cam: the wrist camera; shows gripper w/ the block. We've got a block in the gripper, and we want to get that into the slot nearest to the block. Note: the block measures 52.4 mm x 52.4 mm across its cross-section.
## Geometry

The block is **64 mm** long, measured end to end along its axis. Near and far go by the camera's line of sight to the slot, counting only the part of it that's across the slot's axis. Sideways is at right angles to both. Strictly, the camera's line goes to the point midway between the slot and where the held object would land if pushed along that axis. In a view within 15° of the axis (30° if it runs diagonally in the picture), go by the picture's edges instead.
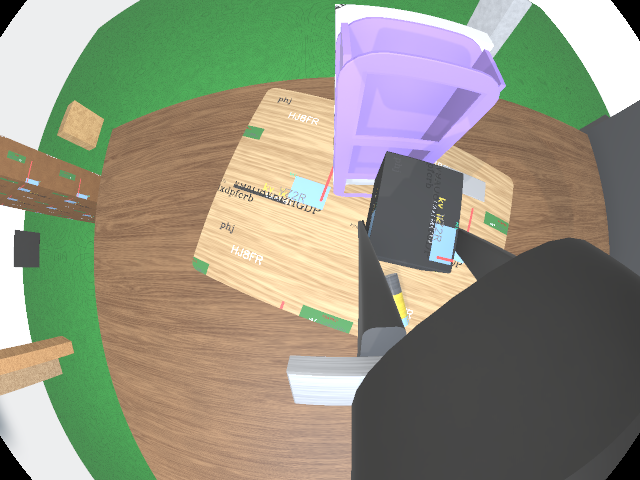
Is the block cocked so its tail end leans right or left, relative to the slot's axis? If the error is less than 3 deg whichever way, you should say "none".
Left

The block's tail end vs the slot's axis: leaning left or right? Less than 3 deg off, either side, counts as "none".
Left

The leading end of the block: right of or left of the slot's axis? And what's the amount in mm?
Right, 21.6 mm

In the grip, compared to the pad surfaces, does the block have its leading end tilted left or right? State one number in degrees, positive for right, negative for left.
14

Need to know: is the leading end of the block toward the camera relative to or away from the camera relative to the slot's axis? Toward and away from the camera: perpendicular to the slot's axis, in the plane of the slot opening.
Toward
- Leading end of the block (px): [414, 175]
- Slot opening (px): [385, 163]
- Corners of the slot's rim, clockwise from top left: [353, 146], [430, 152], [407, 177], [347, 174]
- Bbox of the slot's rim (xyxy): [347, 146, 430, 177]
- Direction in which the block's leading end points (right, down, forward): [0.23, -0.97, 0.07]
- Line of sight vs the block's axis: 66 deg
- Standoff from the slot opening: 12.6 mm
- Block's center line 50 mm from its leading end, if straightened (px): [418, 245]
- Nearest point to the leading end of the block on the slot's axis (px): [386, 179]
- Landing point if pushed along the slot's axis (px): [413, 159]
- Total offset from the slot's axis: 22.2 mm
